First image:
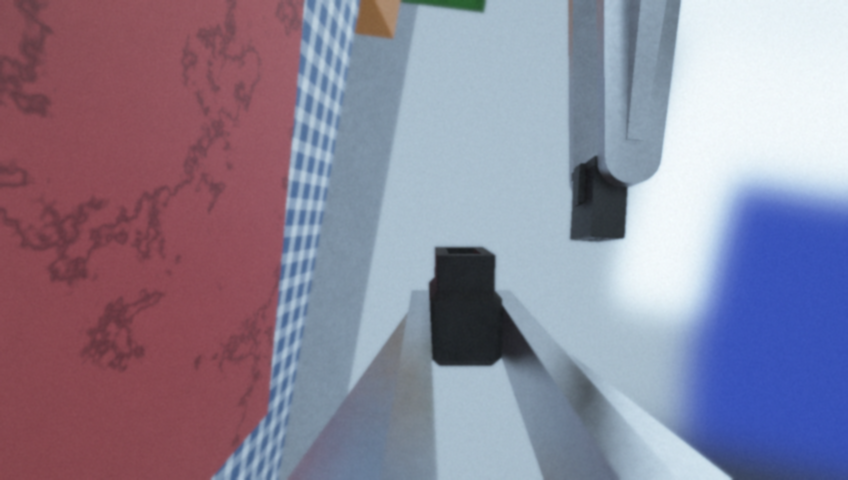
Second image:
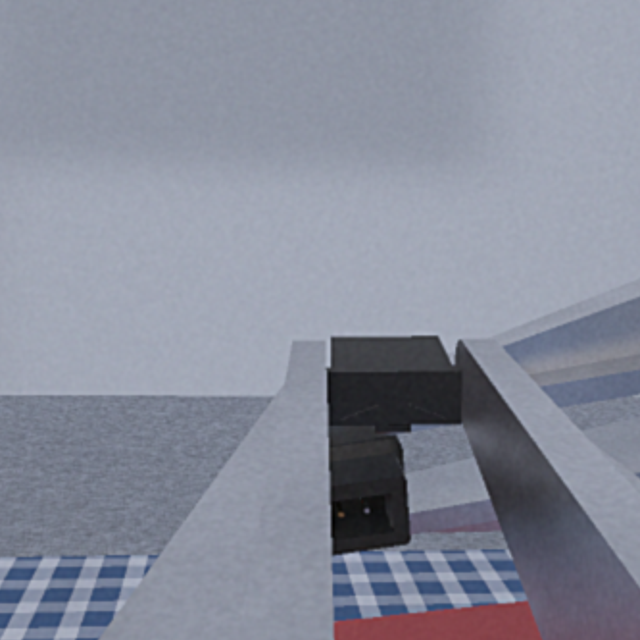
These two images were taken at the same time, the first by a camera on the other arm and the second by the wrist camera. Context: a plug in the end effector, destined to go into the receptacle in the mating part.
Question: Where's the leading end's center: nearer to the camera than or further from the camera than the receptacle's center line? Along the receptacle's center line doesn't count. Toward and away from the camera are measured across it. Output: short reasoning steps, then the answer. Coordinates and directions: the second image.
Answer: The second image: leading end at (383, 357), receptacle at (342, 520)
The first image: leading end at (594, 239), receptacle at (462, 250)
Let g be the gap along the axis, d the offset away from the second image's camera, and s the offset to the right in the second image
s ≈ 14.3 mm
In the second image it looks -20.2 mm out along the axis: 0.56 g + 0.82 d - 0.08 s = -20.2
In the first image it looks 2.5 mm out along the axis: 1.0 g - 0.03 d - 0.09 s = 2.5
Solving: g = 3.0 mm, d = -25.3 mm
Answer: nearer
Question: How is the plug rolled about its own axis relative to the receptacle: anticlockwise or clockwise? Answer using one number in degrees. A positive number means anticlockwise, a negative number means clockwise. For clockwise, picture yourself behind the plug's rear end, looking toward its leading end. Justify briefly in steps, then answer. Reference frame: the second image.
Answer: Across its leading end, its midline runs from (330, 358) to (437, 357)
Matched to the receptacle, that would run from (330, 362) to (437, 352)
So it's rolled about 5° clockwise
Answer: -5
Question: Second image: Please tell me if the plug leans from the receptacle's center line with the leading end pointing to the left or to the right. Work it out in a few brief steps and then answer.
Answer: Leading end at (383, 357)
10 mm back along its center line: (389, 381)
If it were straight, that would be at (398, 386)
The difference has a component of 7.1 px to the left
At about 7.47 px/mm, that's 7.1 / 7.47 = 1.0 mm
Its rear end leans asin(1.0 / 10) = 6° that way, so its leading end points to the right
Answer: right
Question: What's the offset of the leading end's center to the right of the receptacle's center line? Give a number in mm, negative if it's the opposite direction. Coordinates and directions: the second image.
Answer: 14.3
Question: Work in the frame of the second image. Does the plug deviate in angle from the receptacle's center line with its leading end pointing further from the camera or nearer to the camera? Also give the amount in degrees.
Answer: 6 degrees further
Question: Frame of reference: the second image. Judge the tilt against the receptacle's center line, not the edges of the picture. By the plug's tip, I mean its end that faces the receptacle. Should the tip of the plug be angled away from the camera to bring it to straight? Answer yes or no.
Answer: no
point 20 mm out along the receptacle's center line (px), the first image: (462, 164)
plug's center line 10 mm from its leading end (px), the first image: (597, 193)
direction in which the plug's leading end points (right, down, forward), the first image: [-0.07, 1.00, -0.04]
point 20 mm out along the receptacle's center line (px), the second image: (365, 604)
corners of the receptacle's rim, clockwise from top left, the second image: (290, 507), (390, 493), (393, 532), (294, 546)
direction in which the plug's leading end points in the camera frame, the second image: [0.02, -0.22, 0.98]
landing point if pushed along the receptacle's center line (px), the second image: (379, 349)
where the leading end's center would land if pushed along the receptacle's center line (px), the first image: (594, 254)
